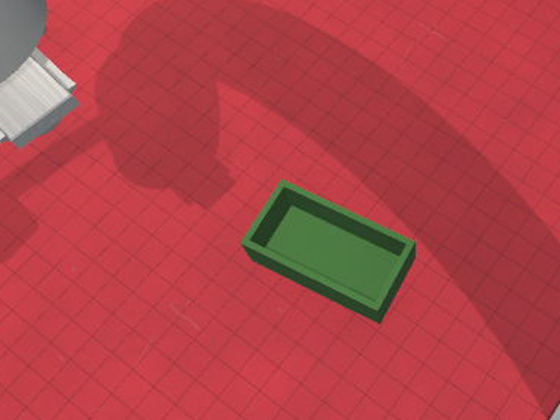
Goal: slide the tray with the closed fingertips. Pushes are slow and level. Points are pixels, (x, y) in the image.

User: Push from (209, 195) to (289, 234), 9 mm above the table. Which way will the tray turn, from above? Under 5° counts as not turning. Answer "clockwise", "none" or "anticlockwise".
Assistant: none
